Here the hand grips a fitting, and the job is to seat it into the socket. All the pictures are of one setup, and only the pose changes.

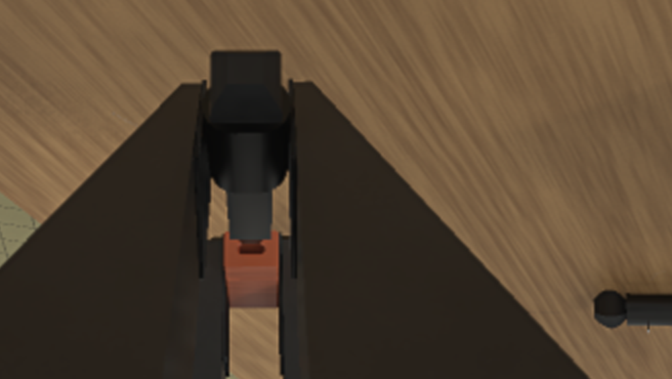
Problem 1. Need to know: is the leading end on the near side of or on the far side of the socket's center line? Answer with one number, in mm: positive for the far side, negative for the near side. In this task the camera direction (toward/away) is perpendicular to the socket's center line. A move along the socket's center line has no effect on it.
0
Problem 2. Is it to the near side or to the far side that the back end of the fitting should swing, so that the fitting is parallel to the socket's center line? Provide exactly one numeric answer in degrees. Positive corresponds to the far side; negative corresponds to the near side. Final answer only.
0.0
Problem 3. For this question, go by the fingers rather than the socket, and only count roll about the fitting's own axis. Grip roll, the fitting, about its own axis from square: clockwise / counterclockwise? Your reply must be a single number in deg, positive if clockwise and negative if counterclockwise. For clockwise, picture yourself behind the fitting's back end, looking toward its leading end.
0.0
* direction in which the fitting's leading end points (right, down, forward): [0.00, 0.47, 0.88]

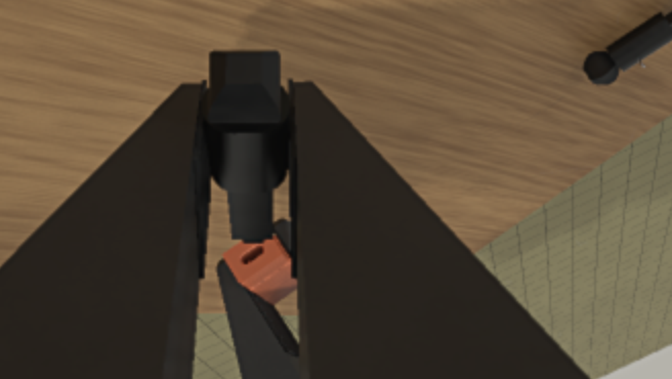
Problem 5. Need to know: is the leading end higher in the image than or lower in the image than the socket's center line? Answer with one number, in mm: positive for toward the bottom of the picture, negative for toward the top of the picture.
0
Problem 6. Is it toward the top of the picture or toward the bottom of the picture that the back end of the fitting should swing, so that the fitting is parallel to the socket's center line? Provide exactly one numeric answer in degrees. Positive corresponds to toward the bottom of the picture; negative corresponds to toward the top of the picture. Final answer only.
7.6
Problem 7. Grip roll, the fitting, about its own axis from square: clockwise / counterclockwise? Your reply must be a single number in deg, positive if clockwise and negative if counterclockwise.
0.0
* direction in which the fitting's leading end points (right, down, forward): [0.01, 0.47, 0.88]

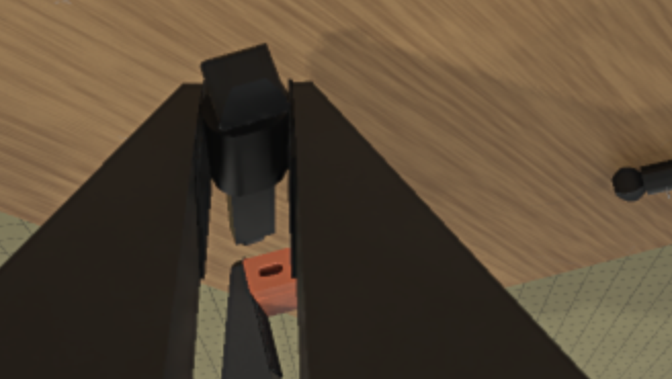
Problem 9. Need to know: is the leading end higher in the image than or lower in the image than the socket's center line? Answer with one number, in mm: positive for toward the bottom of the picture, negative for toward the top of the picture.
0
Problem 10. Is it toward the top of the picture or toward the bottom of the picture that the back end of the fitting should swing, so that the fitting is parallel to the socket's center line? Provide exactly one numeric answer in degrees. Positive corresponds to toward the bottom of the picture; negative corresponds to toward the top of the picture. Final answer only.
5.9
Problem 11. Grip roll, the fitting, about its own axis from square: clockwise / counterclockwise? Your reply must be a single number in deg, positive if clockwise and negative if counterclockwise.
-17.6
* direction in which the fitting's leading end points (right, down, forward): [0.01, 0.47, 0.88]

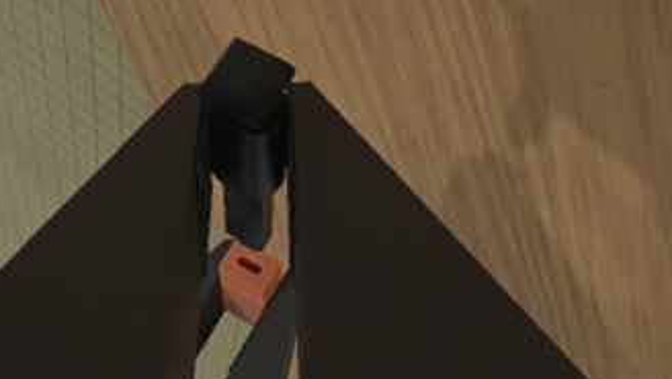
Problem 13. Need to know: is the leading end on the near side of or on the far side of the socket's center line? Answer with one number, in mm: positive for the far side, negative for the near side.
0
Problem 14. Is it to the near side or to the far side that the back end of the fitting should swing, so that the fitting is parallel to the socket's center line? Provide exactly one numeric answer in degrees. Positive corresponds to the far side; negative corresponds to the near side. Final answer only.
-0.9
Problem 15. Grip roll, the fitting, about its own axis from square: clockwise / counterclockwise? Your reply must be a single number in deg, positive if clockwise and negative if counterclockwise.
30.9
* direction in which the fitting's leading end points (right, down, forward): [-0.01, 0.49, 0.87]

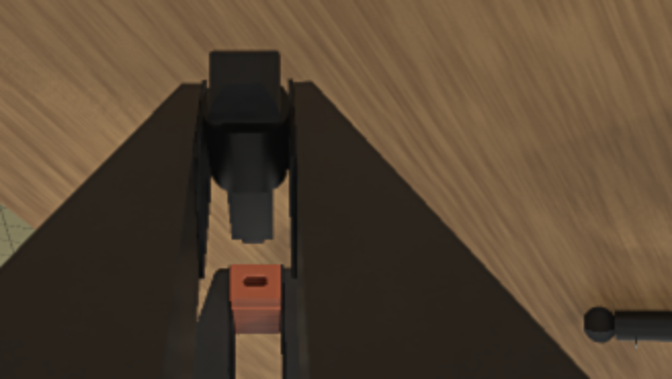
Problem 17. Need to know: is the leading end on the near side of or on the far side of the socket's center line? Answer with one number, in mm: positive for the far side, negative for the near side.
0
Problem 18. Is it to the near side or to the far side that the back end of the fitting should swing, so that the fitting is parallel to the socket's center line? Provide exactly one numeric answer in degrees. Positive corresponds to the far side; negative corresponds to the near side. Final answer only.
0.0
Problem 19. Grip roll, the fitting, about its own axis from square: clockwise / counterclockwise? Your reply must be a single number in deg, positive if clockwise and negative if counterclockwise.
0.0
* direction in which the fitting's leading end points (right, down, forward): [0.01, 0.47, 0.88]

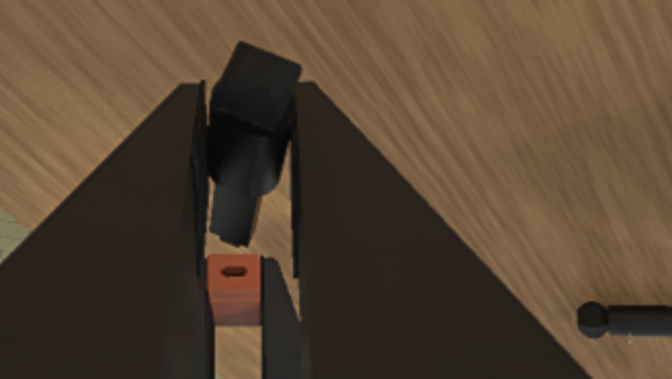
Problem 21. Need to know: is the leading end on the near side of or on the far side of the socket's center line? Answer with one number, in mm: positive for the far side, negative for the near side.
0
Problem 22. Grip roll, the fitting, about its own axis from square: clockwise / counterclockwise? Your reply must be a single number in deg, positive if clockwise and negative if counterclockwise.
22.6
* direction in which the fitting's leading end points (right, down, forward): [-0.08, 0.47, 0.88]

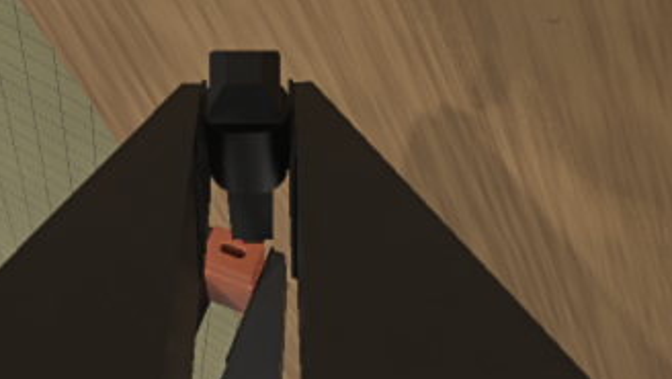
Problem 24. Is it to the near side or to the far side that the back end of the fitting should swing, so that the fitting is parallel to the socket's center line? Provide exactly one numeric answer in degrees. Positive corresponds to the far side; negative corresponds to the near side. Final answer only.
0.0
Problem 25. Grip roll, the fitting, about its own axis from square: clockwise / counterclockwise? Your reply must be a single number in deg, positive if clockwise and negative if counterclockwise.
0.0
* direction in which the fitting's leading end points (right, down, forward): [0.01, 0.47, 0.88]

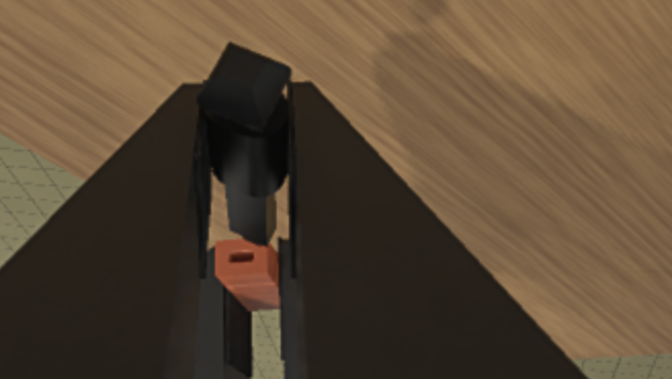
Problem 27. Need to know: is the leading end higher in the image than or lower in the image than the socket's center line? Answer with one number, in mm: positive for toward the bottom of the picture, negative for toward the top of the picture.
-1
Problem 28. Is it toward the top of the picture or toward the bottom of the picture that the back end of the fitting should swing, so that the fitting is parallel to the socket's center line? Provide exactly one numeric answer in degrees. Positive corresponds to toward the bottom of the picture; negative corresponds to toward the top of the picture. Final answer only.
2.3
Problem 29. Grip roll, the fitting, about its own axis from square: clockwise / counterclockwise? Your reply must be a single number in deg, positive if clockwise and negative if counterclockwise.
26.0
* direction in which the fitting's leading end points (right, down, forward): [0.01, 0.47, 0.88]
